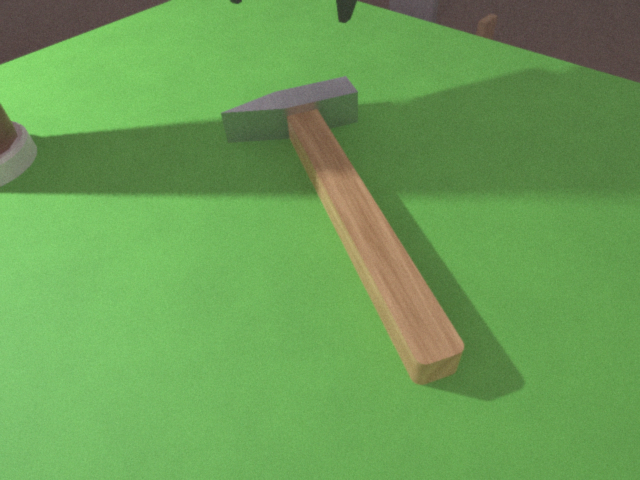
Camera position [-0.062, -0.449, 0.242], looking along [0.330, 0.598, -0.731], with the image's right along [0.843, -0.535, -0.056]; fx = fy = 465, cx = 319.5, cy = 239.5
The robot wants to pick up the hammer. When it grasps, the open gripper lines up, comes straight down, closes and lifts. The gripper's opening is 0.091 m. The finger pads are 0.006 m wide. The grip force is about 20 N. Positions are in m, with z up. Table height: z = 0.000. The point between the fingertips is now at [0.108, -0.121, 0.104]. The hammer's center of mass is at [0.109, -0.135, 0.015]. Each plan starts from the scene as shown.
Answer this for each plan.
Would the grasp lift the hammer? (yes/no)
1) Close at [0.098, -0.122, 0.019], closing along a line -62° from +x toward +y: no
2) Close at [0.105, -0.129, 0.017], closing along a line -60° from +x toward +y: no
